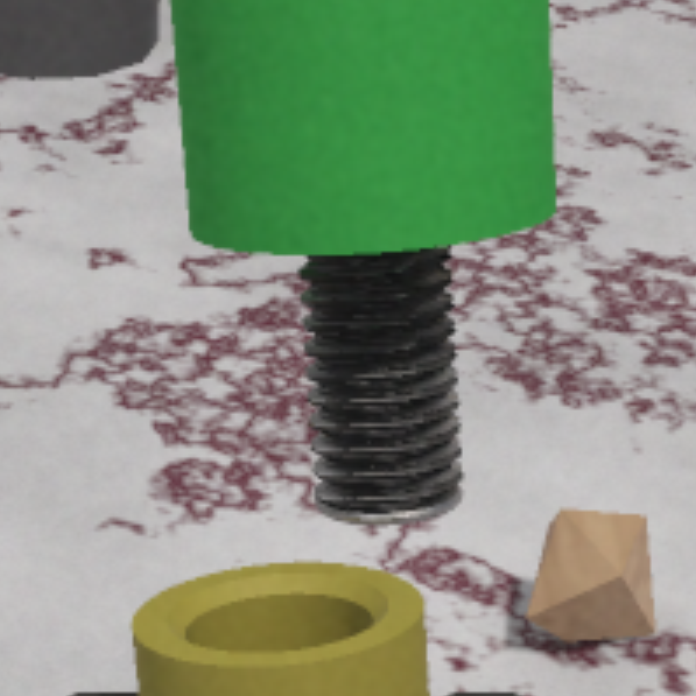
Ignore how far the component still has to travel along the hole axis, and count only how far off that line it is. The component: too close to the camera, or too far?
Too far
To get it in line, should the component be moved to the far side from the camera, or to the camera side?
To the camera side, 13.1 mm.
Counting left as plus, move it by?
7.4 mm
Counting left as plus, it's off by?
-7.4 mm
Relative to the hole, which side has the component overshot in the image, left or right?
Right
